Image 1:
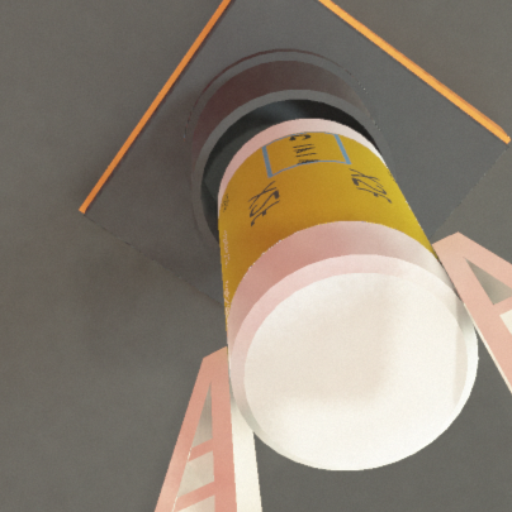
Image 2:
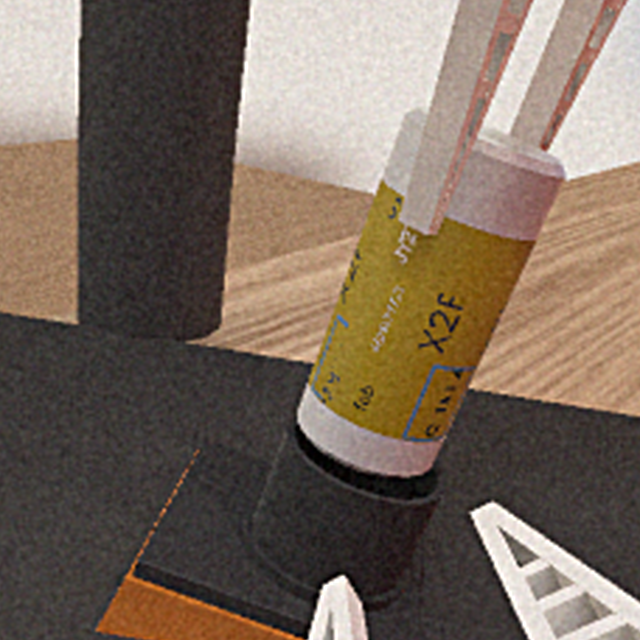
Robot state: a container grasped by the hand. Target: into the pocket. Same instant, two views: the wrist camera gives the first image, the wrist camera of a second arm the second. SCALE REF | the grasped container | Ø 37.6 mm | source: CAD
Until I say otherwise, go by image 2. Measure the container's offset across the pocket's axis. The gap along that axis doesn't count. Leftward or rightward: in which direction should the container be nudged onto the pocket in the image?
Rightward
